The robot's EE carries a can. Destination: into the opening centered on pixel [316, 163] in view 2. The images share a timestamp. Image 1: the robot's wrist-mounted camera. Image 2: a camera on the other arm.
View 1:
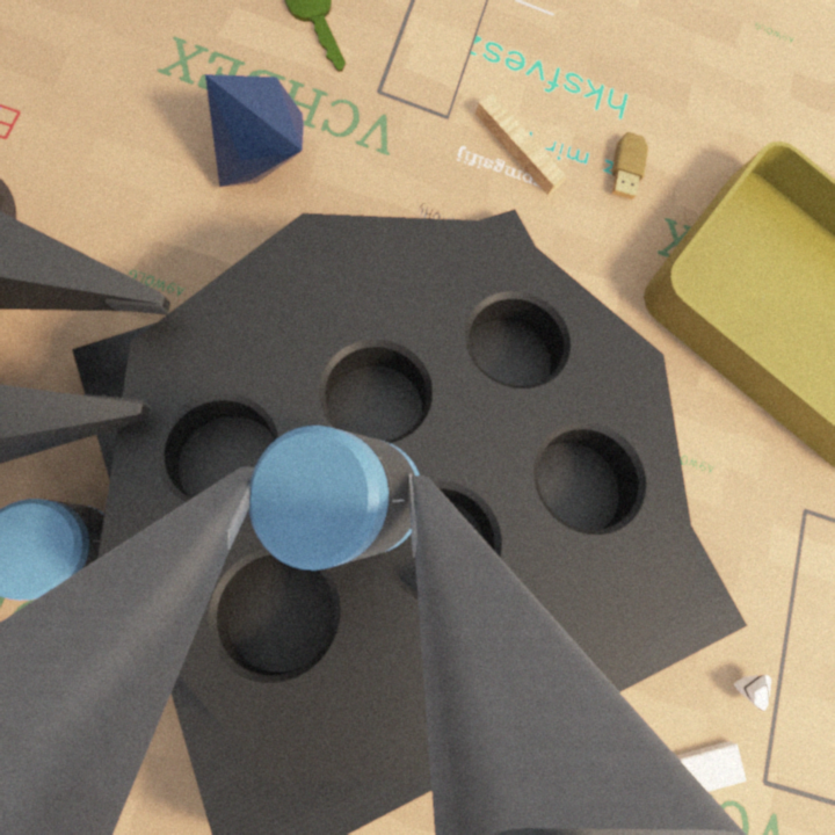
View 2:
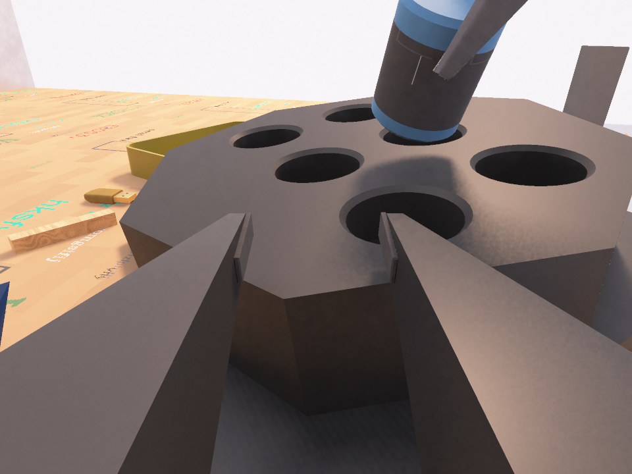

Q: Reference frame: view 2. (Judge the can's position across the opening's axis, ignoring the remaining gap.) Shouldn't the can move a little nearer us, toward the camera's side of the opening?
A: Yes
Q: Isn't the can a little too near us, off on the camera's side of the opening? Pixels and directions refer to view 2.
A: No
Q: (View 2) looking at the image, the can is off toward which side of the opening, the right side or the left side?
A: the right side
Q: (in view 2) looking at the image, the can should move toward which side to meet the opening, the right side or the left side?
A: the left side
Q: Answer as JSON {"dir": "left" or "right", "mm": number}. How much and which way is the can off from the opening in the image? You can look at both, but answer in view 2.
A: {"dir": "right", "mm": 40.6}
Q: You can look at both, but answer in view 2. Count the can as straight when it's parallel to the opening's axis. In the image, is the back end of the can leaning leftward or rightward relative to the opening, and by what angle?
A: Rightward, 14.9°
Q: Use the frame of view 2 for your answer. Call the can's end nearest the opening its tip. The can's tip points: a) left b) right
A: a
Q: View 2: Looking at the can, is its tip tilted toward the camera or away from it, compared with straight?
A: away
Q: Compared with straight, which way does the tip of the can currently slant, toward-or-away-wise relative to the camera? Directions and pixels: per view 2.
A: Away from the camera
